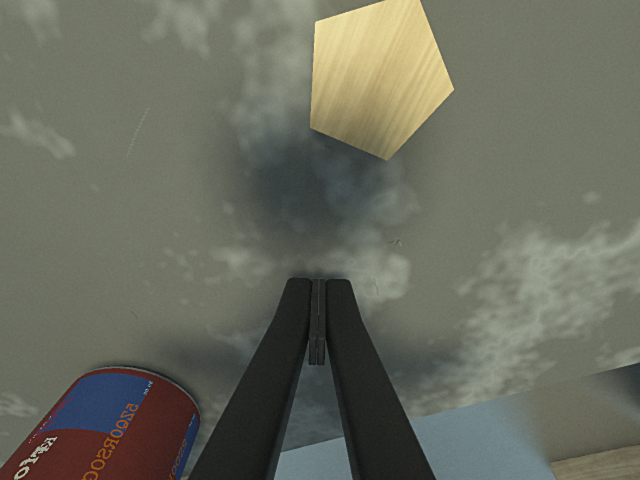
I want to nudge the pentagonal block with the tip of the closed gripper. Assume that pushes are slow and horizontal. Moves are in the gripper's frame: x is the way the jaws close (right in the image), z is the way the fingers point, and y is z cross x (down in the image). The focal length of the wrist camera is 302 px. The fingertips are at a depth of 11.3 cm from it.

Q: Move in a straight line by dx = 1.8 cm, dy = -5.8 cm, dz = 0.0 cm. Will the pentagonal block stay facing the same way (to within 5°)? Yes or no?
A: No
